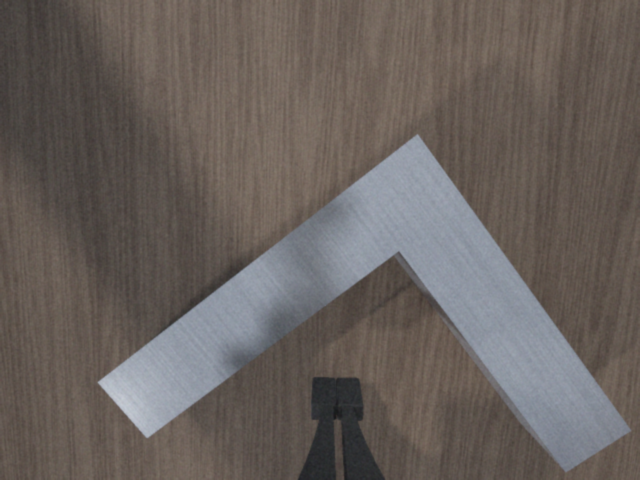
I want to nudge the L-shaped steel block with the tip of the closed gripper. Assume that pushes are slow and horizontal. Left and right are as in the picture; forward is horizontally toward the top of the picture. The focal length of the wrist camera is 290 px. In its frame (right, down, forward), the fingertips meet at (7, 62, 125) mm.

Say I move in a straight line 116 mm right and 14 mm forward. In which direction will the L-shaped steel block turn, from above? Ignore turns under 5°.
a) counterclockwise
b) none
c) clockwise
a

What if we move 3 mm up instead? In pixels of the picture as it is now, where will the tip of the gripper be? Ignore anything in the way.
(336, 388)

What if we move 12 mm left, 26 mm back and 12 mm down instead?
(310, 420)

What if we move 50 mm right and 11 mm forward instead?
(455, 361)
